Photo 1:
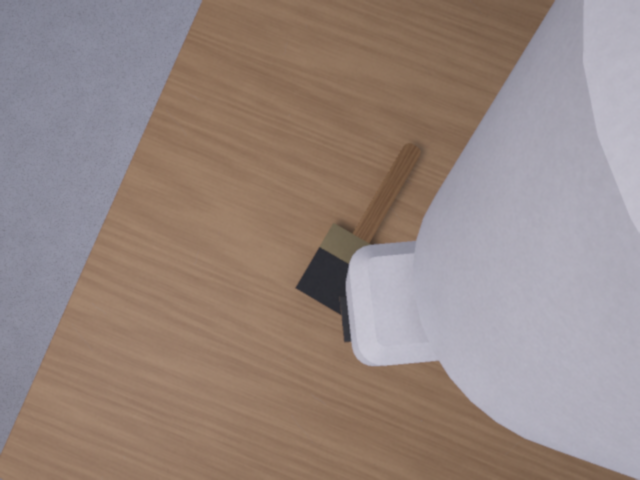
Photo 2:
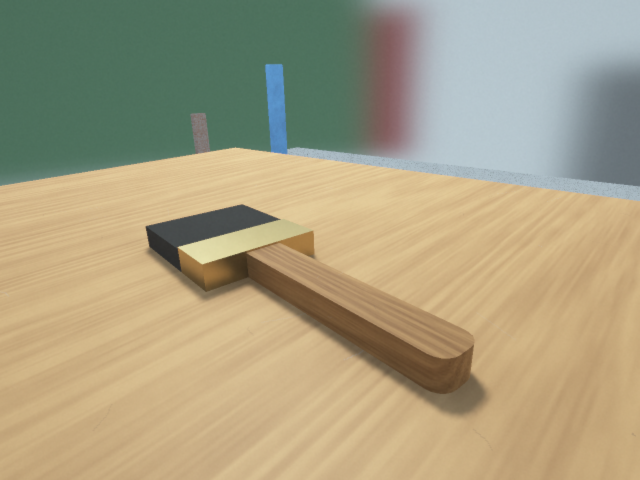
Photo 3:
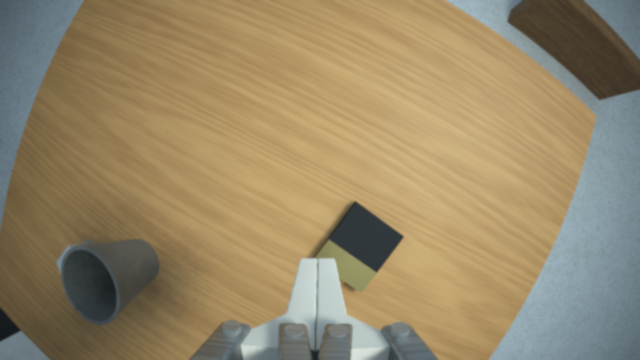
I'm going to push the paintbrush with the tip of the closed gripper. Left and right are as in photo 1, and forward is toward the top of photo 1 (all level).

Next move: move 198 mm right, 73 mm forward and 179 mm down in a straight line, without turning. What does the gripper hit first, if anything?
The cup
